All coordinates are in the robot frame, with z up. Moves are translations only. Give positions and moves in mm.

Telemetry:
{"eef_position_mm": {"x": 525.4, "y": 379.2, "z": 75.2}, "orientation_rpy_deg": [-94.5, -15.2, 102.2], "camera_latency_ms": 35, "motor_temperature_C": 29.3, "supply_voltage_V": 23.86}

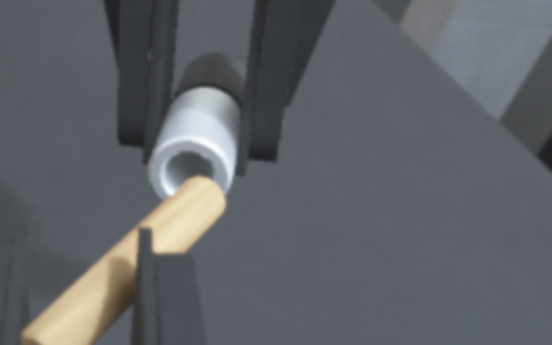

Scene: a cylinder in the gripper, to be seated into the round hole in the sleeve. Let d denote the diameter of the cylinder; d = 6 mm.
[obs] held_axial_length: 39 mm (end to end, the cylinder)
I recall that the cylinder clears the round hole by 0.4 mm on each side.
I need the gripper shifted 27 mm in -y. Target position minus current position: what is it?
{"x": 0.0, "y": -27.0, "z": 0.0}
